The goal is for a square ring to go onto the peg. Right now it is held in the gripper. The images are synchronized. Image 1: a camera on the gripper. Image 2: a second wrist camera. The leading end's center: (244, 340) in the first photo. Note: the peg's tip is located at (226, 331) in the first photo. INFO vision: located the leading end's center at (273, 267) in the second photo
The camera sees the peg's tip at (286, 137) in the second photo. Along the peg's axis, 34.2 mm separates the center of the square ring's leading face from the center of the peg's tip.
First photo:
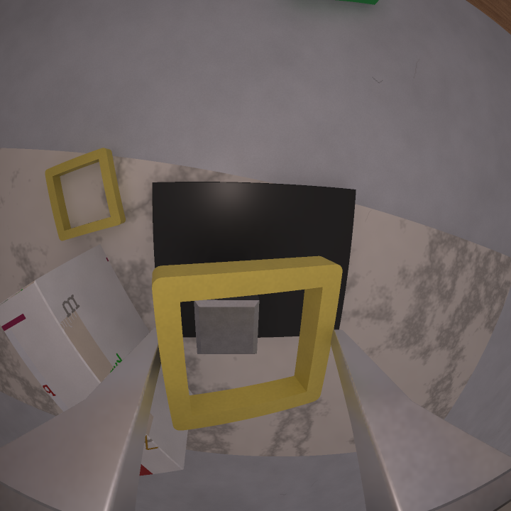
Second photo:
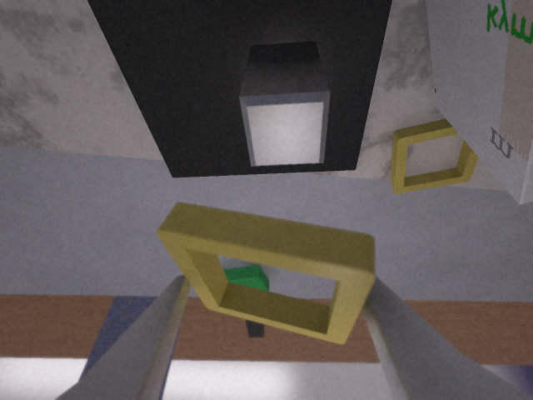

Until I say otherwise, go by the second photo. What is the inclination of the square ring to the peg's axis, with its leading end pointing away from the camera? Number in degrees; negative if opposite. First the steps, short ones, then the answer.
Leading end at (273, 267)
10 mm back along its center line: (262, 305)
If it were straight, that would be at (272, 306)
The difference has a component of 0.1 px away from the camera
At about 1.61 px/mm, that's 0.1 / 1.61 = 0.1 mm
Its tail end leans asin(0.1 / 10) = 1° that way, so its leading end points toward the camera
So: -1

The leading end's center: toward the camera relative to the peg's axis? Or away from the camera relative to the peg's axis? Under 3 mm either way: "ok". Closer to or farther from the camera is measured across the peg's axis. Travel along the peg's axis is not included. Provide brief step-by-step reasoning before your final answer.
The second photo: leading end at (273, 267), peg at (286, 137)
The first photo: leading end at (244, 340), peg at (226, 331)
Let g be the gap along the axis, d the offset away from the second photo's camera, and s the offset to the right in the second photo
s ≈ -3.8 mm
In the second photo it looks 33.1 mm out along the axis: 0.55 g + 0.83 d + 0.04 s = 33.1
In the first photo it looks 2.4 mm out along the axis: 0.5 g - 0.87 d - 0.04 s = 2.4
Solving: g = 34.5 mm, d = 17.2 mm
So: away

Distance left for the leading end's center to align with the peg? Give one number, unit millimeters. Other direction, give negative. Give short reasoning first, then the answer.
Leading end at (273, 267), peg at (286, 137)
Gap along the axis ≈ 34.2 mm
Pushed straight on, it lands at (274, 178)
Its miss has a component of 11.5 px left
Scale that way ≈ 3.04 px/mm
Offset = 11.5 / 3.04 = 3.8 mm
So: -3.8

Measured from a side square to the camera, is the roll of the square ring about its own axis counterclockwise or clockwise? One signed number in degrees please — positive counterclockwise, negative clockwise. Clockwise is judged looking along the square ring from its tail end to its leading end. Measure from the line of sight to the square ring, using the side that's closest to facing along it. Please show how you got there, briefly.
Across its leading end, its midline runs from (199, 251) to (358, 285)
Square to the camera, that would run from (196, 243) to (353, 292)
So it's rolled about 12° counterclockwise
So: 12
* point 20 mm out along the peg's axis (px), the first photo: (227, 361)
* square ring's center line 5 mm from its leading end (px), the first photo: (250, 350)
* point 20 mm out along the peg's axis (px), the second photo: (287, 182)
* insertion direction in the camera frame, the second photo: [0.01, -0.73, 0.68]
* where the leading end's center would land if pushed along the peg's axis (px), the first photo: (239, 291)

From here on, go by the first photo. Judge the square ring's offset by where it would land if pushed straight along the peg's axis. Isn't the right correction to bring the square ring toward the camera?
No

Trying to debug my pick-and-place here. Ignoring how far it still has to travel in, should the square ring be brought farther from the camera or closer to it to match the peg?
Farther

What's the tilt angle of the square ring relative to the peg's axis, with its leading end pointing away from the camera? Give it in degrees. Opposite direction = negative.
-1
